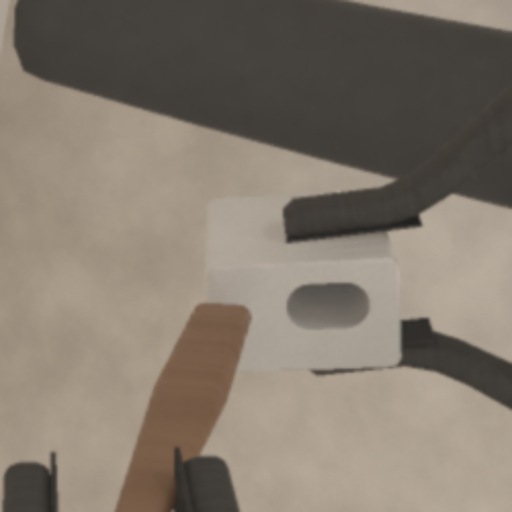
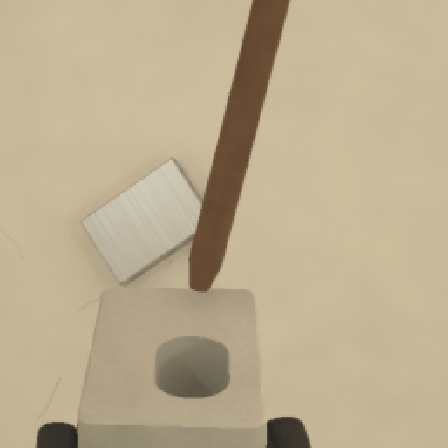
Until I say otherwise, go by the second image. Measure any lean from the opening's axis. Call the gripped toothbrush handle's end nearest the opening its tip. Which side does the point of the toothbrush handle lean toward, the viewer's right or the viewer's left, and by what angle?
The viewer's left, 13°
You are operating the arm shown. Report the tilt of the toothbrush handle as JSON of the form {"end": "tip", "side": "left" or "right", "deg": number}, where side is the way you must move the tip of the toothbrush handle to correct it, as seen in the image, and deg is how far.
{"end": "tip", "side": "right", "deg": 13}
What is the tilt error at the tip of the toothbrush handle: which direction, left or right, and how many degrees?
Left, 13°
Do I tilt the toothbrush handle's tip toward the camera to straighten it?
No.
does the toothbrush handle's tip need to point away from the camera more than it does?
yes
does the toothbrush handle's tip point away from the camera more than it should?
no
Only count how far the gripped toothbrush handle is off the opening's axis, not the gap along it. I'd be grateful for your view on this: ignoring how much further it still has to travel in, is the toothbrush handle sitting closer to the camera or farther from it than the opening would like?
farther
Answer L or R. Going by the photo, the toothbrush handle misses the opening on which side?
R
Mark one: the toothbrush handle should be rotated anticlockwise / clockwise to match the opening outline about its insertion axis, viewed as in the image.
anticlockwise
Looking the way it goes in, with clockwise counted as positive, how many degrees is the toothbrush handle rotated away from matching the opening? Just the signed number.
+5
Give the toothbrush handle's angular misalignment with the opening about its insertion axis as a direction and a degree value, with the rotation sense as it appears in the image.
clockwise 5 deg
